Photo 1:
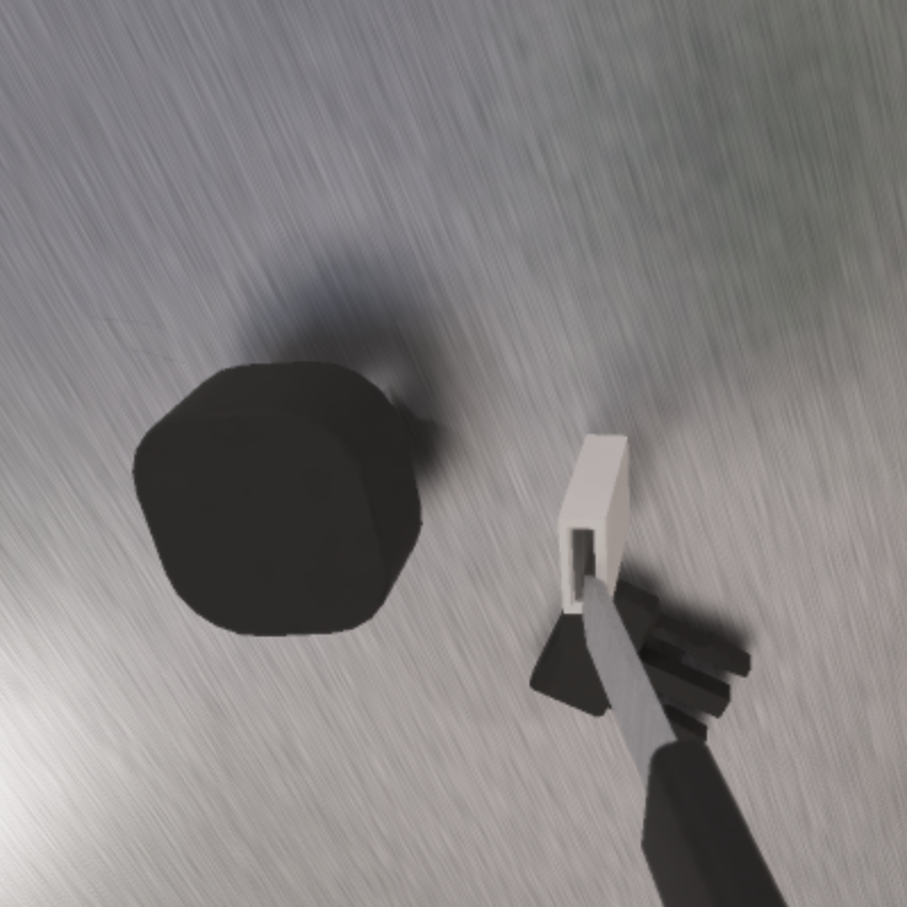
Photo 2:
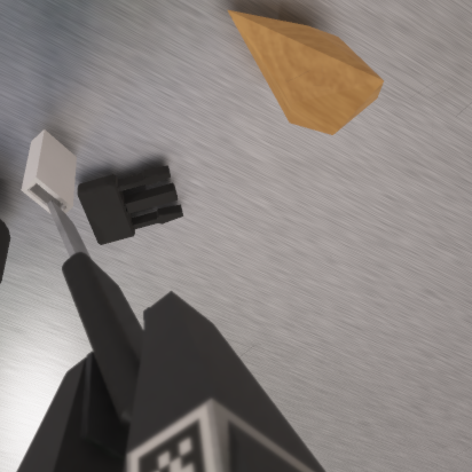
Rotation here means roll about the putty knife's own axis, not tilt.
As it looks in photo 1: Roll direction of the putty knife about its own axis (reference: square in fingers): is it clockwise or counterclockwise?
clockwise

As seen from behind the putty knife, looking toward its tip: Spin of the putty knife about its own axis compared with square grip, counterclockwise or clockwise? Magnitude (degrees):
8 degrees clockwise
